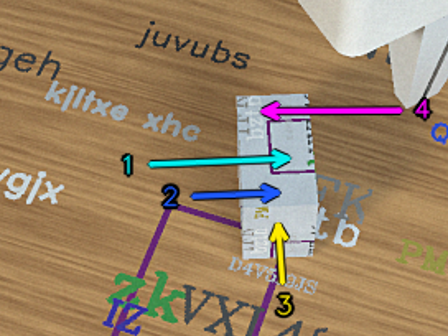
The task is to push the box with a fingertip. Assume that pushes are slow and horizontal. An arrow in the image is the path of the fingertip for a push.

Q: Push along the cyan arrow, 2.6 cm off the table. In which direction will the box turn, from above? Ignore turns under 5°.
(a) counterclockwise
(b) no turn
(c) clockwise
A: c

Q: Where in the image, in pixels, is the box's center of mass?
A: (275, 177)

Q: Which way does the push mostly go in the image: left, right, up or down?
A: right

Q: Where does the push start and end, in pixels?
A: From (151, 164) to (287, 158)
